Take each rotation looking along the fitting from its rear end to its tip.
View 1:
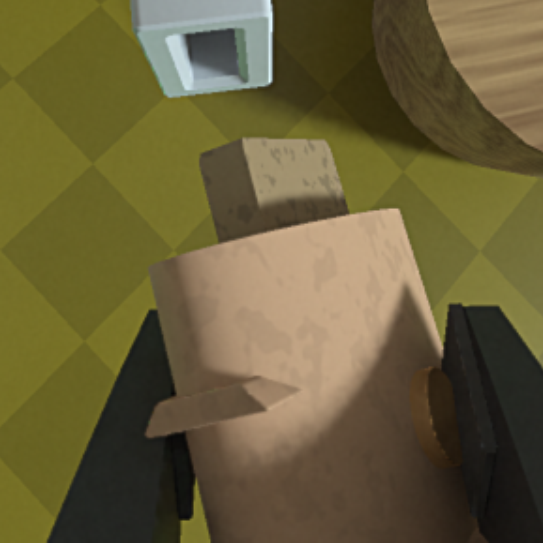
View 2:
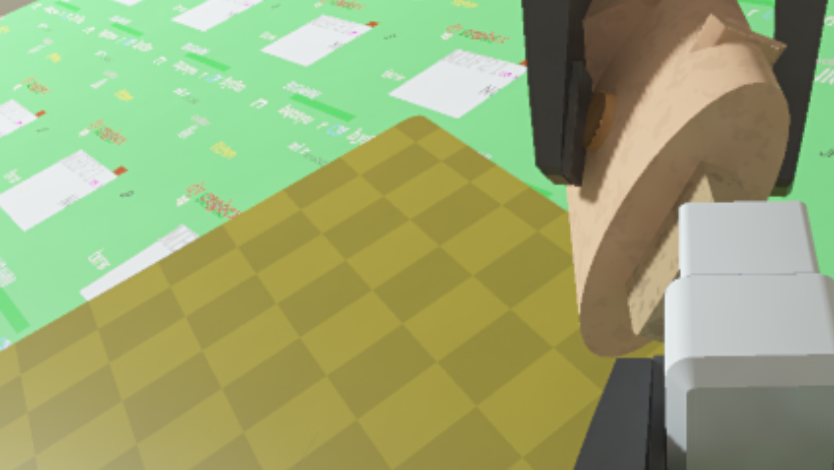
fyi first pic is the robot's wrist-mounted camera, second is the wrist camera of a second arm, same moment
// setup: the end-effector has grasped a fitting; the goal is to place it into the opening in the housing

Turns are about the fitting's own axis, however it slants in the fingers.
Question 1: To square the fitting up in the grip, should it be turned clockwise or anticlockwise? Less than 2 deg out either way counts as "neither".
Clockwise
